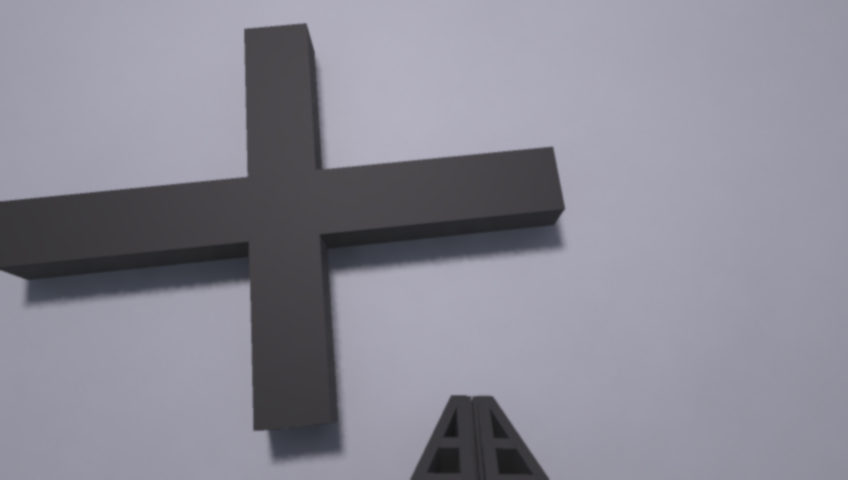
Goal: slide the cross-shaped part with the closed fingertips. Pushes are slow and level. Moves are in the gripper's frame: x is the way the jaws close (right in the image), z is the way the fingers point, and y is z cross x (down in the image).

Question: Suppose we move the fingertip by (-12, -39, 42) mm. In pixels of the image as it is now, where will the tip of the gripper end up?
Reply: (418, 159)

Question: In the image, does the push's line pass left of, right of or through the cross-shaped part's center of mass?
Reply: Right of it

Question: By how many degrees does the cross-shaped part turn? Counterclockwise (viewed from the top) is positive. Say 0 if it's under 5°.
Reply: 19
